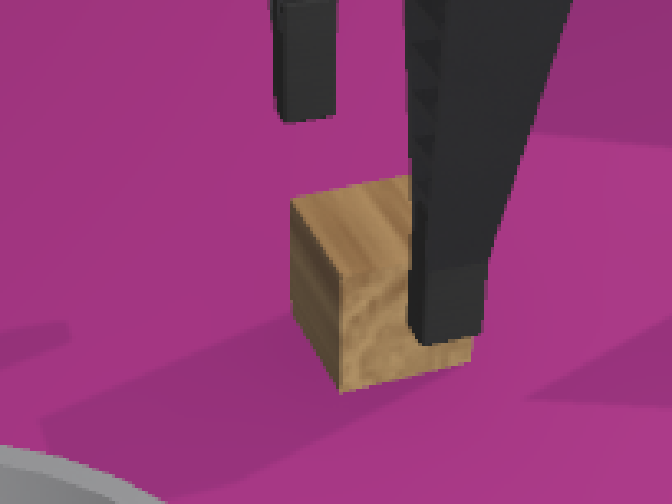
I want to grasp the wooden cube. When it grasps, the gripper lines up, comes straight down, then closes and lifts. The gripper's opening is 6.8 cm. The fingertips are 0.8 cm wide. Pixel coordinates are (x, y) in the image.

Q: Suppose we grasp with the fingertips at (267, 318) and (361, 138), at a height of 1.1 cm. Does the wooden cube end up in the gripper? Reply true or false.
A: false
